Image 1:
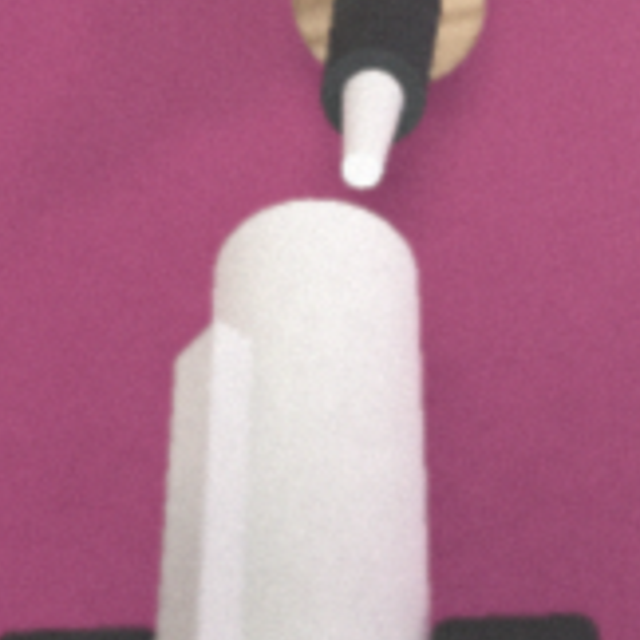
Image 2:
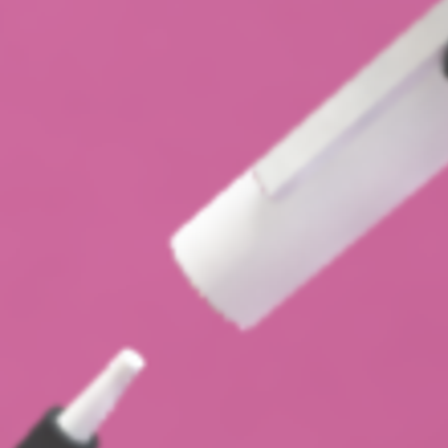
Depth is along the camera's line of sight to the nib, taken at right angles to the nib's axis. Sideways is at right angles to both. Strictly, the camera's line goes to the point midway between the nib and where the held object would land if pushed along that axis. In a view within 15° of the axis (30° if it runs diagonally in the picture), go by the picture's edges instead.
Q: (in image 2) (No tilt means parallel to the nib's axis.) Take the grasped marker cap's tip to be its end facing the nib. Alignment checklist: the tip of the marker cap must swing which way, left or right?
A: right
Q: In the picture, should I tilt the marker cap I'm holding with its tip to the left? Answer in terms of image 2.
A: No
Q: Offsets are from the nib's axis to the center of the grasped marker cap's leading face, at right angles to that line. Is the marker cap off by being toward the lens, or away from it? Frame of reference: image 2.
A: Toward the lens, 1.8 mm.
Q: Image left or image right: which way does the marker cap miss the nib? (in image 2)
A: Image right
